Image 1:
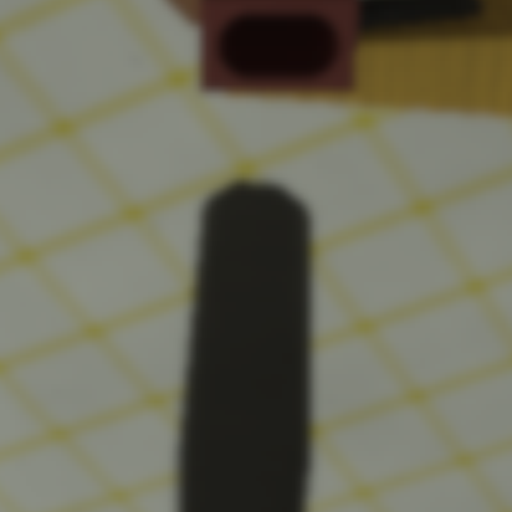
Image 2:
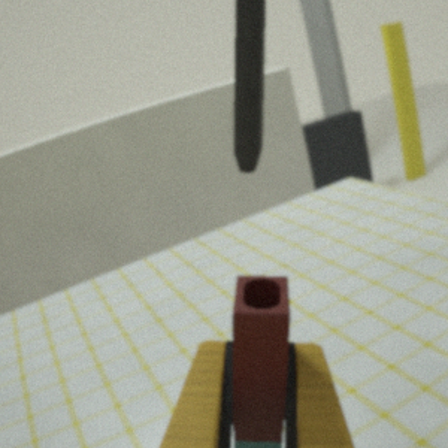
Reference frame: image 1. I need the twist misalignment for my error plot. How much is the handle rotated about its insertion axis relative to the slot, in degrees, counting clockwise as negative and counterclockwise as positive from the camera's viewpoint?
-5.9°
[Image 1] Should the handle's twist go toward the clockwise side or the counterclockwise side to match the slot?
counterclockwise
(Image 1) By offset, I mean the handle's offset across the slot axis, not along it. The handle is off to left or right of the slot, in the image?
Left
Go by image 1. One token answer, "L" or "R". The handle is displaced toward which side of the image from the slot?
L
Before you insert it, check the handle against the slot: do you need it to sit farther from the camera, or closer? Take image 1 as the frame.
Closer
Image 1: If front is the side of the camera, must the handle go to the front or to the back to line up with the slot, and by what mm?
To the front, 3.2 mm.
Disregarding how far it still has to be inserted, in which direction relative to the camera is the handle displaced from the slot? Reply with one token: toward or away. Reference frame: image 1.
away
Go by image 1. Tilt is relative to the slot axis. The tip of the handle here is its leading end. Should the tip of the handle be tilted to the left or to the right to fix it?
The tip should be tilted to the left.
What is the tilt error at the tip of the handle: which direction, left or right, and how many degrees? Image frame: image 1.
Right, 2.2°
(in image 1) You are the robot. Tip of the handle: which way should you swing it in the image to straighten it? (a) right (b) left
b
